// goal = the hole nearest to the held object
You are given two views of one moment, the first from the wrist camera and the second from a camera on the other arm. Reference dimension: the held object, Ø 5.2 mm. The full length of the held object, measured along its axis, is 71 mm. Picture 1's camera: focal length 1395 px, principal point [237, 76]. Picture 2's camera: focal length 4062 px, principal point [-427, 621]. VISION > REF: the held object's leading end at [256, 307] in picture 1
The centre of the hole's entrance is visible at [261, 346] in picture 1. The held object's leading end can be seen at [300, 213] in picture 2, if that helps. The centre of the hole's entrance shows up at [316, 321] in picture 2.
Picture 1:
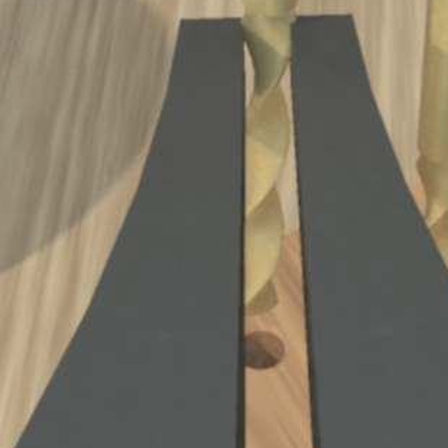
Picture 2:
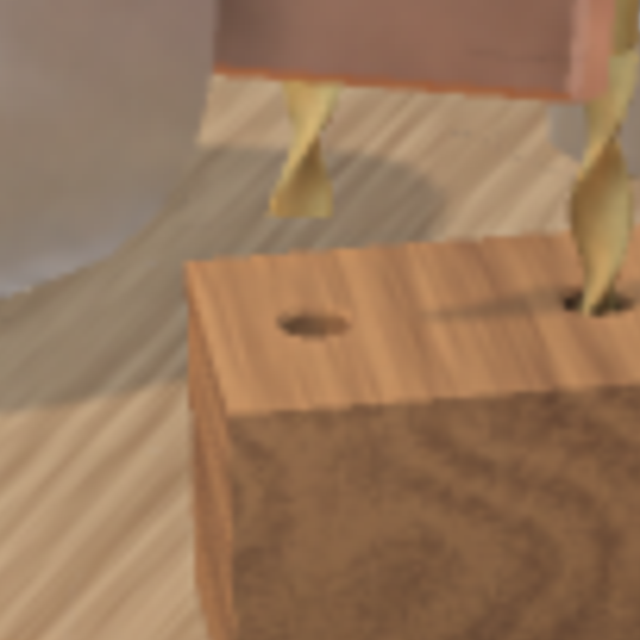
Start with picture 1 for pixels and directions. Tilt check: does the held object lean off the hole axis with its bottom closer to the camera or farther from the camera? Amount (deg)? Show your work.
If it were straight, the held object would be seen about 39° from end-on
It's seen about 44° from end-on
Its tail end leans 44 - 39 = 5° farther from the camera, so its bottom points closer to the camera
=> 5 deg closer
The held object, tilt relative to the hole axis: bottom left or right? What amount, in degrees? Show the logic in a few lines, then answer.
Bottom at [256, 307]
30 mm back along its center line: [265, 85]
If it were straight, that would be at [247, 103]
The difference has a component of 19.3 px right
At about 10.61 px/mm, that's 19.3 / 10.61 = 1.8 mm
Its tail end leans asin(1.8 / 30) = 3° that way, so its bottom points left
=> 3 deg left
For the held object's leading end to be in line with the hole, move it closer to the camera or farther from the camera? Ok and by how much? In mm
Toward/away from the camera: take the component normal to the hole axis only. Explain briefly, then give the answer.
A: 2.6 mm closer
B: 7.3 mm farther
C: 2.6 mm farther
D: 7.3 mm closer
Picture 1: bottom at [256, 307], hole at [261, 346]
Picture 2: bottom at [300, 213], hole at [316, 321]
Let g be the gap along the axis, d the offset away from picture 1's camera, and s the offset to the right in picture 1
s ≈ -0.4 mm
In picture 1 it looks 4.2 mm out along the axis: 0.6 g + 0.8 d = 4.2
In picture 2 it looks 8.5 mm out along the axis: 0.91 g + 0.4 d - 0.12 s = 8.5
Solving: g = 10.4 mm, d = -2.6 mm
=> C
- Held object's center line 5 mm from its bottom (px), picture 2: [305, 153]
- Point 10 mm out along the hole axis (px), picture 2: [315, 206]
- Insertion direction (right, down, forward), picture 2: [0.10, 0.88, 0.47]
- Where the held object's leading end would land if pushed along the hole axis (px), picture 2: [302, 334]
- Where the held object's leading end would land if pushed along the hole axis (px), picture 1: [258, 366]
